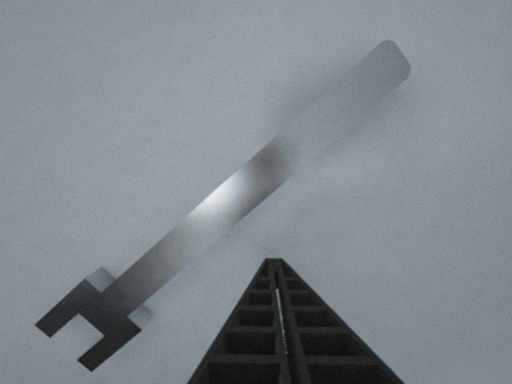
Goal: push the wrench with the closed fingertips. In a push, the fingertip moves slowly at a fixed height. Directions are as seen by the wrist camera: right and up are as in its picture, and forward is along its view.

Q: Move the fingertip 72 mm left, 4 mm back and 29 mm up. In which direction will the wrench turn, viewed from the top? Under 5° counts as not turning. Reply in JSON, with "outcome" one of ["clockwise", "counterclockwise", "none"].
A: {"outcome": "none"}
